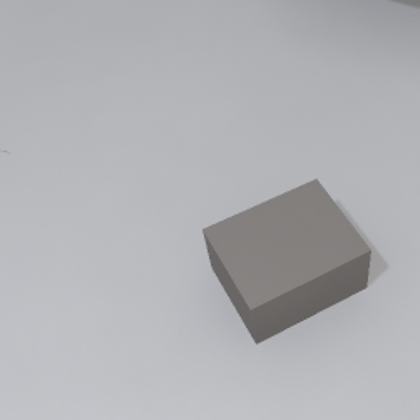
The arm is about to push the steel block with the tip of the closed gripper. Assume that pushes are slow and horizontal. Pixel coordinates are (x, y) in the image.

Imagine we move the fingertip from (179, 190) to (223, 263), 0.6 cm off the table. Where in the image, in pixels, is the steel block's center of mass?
(287, 259)

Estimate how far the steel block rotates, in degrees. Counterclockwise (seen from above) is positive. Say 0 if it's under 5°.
24
